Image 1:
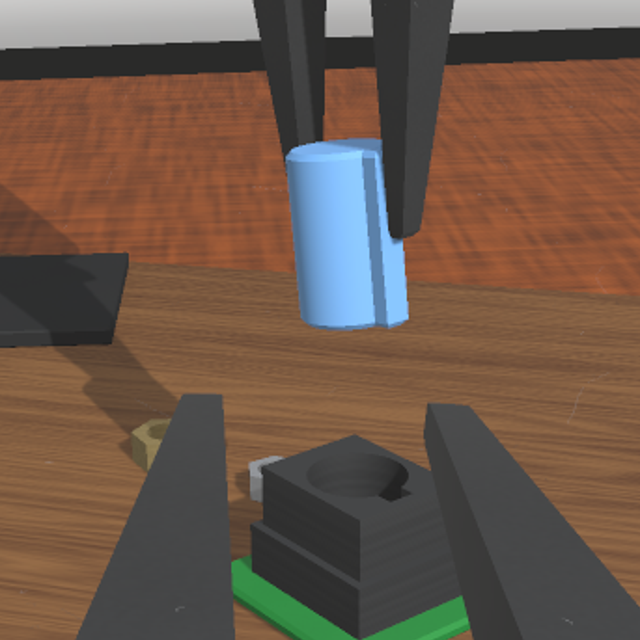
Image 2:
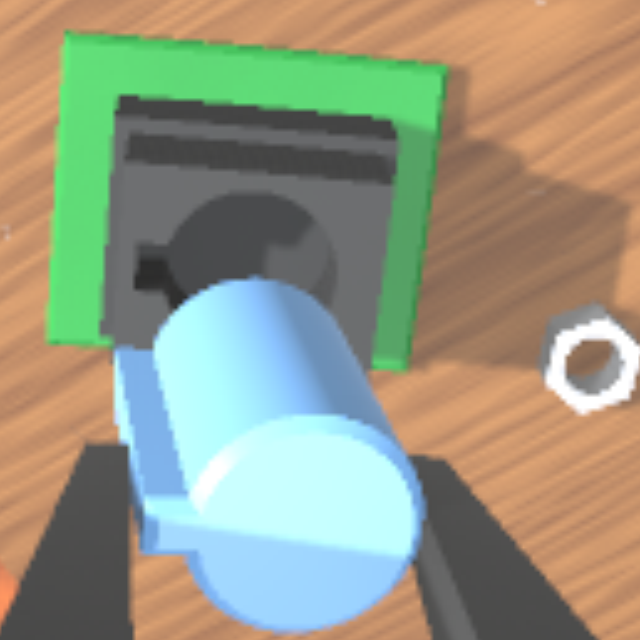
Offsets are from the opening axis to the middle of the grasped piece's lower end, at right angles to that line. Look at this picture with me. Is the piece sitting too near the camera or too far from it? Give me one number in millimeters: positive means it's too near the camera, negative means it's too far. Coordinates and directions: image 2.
+3 mm
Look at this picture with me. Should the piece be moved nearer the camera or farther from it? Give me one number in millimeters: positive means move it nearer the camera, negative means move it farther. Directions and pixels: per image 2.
-3 mm
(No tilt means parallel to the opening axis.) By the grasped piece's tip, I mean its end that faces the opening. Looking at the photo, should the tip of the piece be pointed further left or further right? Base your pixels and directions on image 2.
It should be pointed further right.
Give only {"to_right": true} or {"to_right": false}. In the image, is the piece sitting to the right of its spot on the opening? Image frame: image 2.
{"to_right": false}
